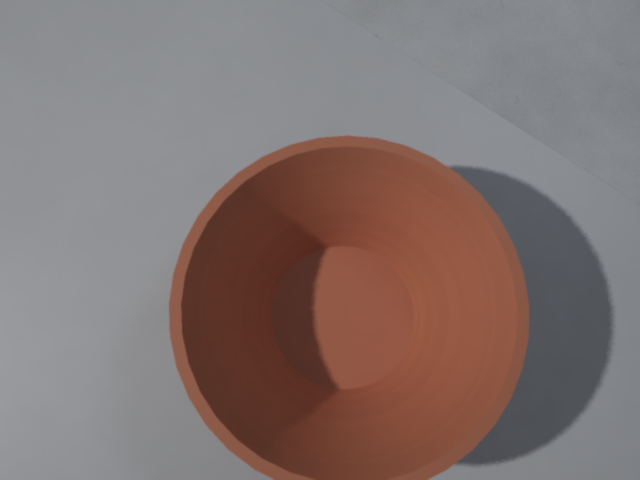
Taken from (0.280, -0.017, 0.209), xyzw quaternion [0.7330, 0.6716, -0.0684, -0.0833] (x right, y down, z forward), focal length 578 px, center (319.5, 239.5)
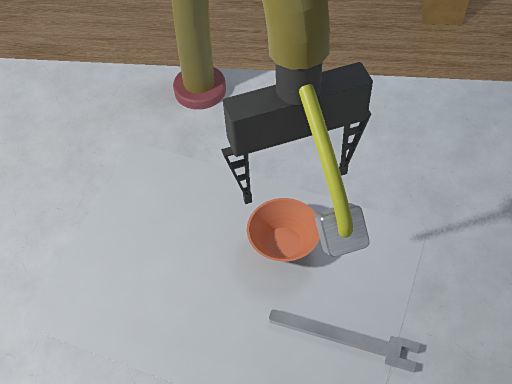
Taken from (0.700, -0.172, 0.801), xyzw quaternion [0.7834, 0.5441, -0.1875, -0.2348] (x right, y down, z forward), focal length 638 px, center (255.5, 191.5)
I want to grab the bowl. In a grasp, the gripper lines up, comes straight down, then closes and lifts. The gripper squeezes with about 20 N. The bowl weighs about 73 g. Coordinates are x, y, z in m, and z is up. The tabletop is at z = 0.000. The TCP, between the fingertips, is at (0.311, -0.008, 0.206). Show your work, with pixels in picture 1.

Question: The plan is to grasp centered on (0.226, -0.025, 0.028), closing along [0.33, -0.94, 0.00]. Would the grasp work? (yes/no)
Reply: Open fingertips: (119, 267) and (421, 136)
Their height above the table: 0.028 m
Way in: clear.
The fingers overlap it by 0.014 m from their tips.
They meet a corner or a slope.
That's too steep for friction to hold.
Answer: no
